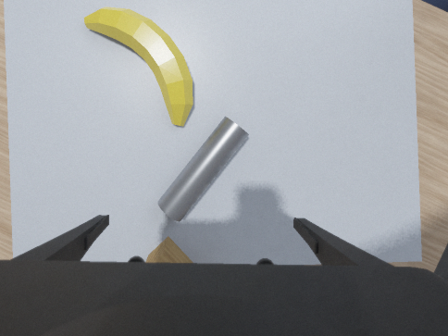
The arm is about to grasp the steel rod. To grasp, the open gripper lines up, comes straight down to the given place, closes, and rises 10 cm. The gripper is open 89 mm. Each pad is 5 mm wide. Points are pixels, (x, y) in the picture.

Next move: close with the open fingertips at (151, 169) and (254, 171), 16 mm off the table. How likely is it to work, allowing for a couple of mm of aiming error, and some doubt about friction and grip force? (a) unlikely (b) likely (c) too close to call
a
